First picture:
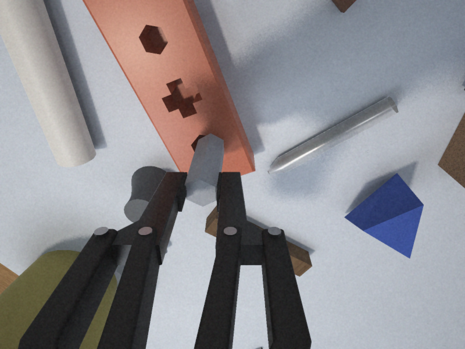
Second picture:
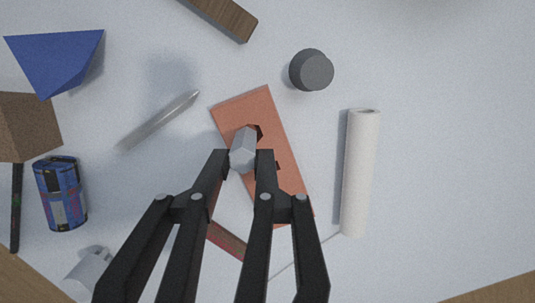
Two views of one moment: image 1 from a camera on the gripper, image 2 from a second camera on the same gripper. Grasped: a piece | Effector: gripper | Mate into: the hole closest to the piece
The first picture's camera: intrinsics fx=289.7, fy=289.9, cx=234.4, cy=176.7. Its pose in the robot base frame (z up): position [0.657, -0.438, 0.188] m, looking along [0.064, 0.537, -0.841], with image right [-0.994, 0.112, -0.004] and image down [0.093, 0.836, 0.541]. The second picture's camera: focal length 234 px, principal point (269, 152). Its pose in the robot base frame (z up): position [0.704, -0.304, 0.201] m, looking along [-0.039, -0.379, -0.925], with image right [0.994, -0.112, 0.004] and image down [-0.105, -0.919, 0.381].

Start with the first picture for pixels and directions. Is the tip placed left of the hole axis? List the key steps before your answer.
Tip at (211, 145), hole at (205, 147)
Gap along the axis ≈ 1.6 mm
Pushed straight in, it lands at (211, 144)
Its miss has a component of 5.7 px right
Scale that way ≈ 1.61 px/mm
Offset = 5.7 / 1.61 = 3.5 mm
Final answer: no
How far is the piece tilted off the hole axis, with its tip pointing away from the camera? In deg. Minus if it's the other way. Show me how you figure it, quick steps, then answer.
If it were straight, the piece would be seen about 27° from end-on
It's seen about 28° from end-on
Its tail end leans 28 - 27 = 1° away from the camera, so its tip points toward the camera
Final answer: -1
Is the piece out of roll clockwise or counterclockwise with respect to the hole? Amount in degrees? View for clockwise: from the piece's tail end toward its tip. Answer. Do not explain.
clockwise, 21 deg
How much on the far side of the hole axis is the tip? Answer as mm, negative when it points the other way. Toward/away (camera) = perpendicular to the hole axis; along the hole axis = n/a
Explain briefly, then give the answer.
The first picture: tip at (211, 145), hole at (205, 147)
The second picture: tip at (246, 136), hole at (251, 134)
Let g be the gap along the axis, d the offset away from the first picture's camera, and s the offset to the right in the first picture
s ≈ 3.5 mm
In the first picture it looks -1.6 mm out along the axis: 0.46 g + 0.89 d - 0.02 s = -1.6
In the second picture it looks 2.9 mm out along the axis: 0.31 g - 0.95 d + 0.02 s = 2.9
Solving: g = 1.5 mm, d = -2.5 mm
Final answer: -2.5
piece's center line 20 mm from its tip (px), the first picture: (207, 162)
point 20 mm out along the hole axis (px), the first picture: (202, 163)
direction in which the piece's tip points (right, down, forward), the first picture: [0.03, -0.56, 0.83]
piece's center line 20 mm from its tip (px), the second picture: (245, 145)
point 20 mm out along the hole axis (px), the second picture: (250, 142)
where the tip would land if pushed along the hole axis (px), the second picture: (246, 136)
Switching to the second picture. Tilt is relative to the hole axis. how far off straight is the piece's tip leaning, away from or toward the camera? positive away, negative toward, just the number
+2°
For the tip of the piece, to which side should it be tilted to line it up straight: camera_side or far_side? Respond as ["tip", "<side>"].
["tip", "camera_side"]
